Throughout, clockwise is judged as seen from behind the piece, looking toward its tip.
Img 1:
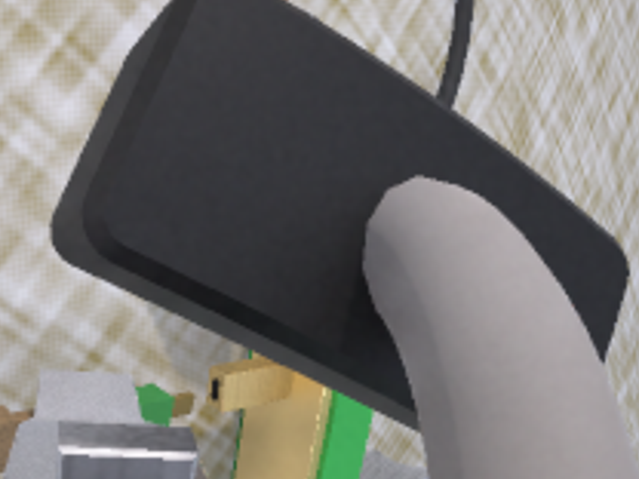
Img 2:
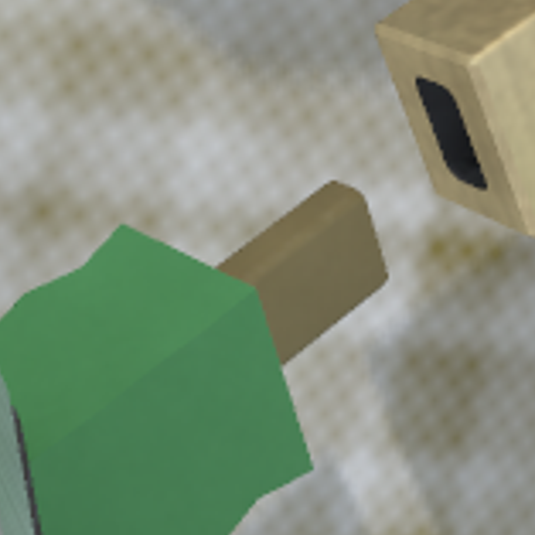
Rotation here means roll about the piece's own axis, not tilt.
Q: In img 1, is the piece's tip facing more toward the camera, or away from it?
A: away
